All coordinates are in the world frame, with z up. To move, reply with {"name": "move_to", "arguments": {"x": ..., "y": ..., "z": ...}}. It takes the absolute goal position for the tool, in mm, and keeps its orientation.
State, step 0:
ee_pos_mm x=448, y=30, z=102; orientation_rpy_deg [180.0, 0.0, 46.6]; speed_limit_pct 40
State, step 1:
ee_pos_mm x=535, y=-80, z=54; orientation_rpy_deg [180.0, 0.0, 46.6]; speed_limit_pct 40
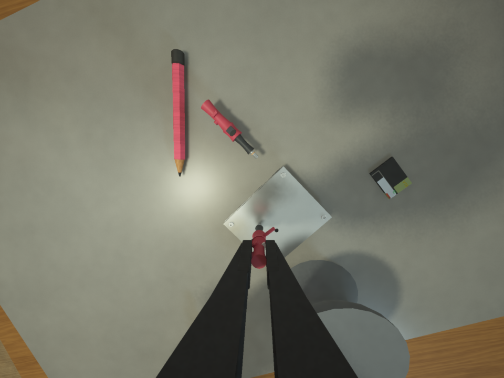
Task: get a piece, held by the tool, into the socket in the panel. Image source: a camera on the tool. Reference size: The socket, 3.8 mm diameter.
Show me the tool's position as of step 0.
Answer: x=448, y=30, z=102

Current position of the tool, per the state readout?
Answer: x=535, y=-80, z=54
